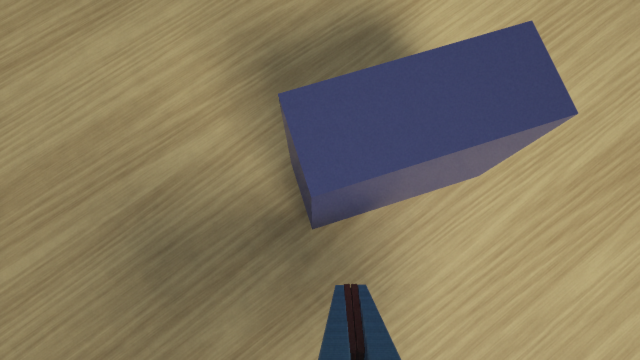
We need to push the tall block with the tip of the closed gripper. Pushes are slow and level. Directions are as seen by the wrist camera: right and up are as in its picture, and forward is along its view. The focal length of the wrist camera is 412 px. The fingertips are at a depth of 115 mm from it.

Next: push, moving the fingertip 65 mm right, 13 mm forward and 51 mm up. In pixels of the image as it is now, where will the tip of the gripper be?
(554, 120)

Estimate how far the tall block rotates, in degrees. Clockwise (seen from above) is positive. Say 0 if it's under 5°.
-7

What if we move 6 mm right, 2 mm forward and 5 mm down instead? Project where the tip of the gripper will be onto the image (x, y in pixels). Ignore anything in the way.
(370, 311)

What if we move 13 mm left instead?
(302, 296)

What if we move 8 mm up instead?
(349, 268)

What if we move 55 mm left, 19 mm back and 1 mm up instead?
(122, 312)
